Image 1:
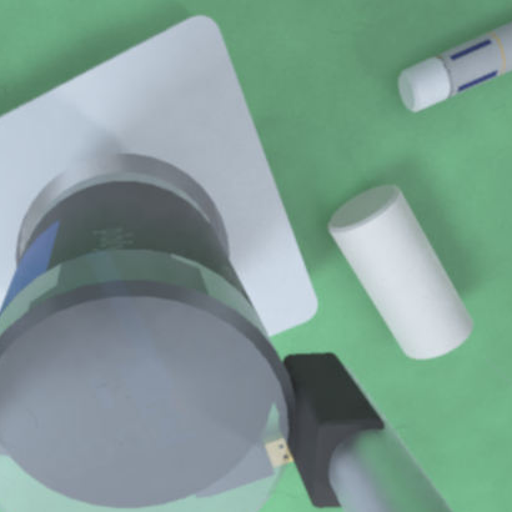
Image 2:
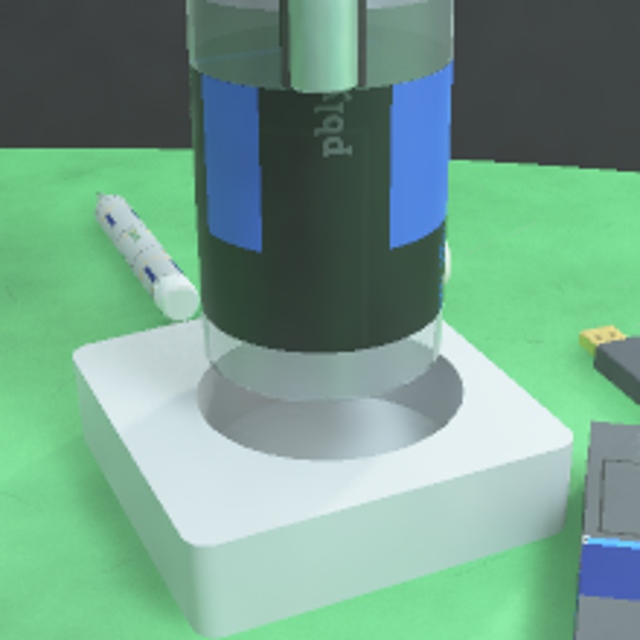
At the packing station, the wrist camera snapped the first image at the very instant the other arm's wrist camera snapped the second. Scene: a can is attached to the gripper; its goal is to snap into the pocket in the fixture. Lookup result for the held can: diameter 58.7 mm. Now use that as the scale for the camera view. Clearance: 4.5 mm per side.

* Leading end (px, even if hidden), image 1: (122, 270)
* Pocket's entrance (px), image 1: (122, 263)
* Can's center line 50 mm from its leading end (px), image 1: (125, 339)
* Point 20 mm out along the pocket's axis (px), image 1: (123, 284)
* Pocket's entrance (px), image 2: (329, 387)
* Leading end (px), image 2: (322, 347)
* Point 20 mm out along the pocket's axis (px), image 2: (328, 317)
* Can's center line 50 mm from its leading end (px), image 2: (321, 157)
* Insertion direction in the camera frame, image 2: [0.00, 0.81, 0.59]
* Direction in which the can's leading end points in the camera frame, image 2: [-0.01, 0.81, 0.58]
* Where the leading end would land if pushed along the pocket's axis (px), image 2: (323, 388)
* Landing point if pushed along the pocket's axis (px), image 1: (121, 259)
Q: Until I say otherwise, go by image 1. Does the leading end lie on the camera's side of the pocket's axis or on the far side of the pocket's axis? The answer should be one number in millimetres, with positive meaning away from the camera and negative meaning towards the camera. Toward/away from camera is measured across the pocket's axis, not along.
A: -1.6
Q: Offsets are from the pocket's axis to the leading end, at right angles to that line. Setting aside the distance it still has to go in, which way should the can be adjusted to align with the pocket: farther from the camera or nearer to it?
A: Farther
